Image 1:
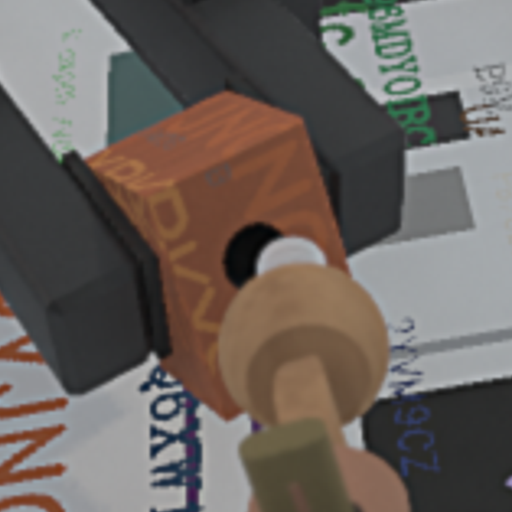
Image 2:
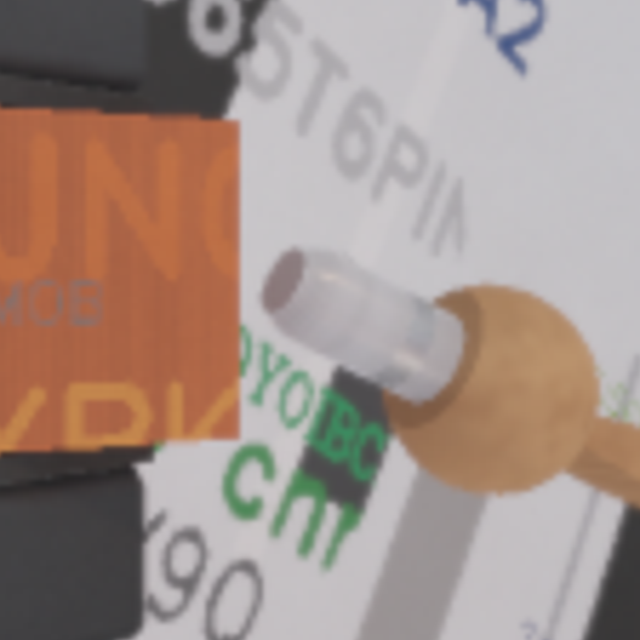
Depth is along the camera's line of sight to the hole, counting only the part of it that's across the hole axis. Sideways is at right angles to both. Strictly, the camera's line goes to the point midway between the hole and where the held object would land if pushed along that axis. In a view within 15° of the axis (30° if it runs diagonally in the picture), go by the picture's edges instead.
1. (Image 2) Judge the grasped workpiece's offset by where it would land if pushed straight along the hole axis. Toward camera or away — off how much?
2.2 mm toward the camera.
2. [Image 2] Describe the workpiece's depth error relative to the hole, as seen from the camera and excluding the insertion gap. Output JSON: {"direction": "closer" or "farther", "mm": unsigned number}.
{"direction": "closer", "mm": 2.2}
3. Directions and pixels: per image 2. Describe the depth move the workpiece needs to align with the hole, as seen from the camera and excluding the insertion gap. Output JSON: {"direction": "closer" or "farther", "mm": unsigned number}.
{"direction": "farther", "mm": 2.2}
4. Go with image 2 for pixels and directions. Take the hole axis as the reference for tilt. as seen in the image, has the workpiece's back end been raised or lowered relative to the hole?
it's been lowered.
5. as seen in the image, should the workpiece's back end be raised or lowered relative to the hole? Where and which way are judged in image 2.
it should be raised.
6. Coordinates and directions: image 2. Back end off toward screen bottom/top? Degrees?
Toward screen bottom, 25°
